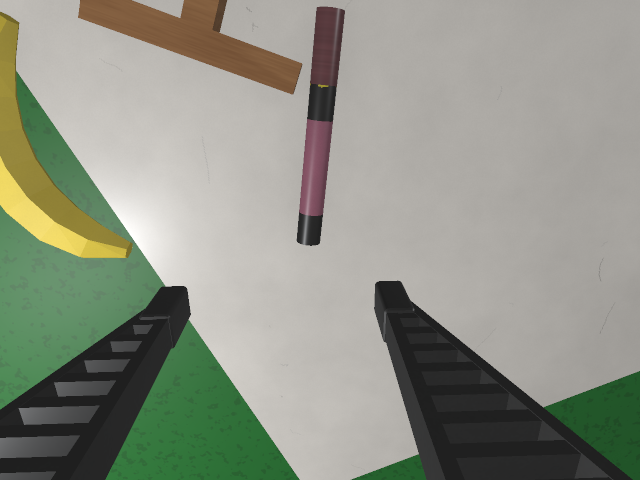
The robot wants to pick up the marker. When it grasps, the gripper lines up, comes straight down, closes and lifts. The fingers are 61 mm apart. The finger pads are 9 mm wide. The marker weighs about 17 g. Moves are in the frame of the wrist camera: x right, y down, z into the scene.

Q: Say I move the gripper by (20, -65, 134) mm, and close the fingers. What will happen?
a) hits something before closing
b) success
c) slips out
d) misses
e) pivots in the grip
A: b
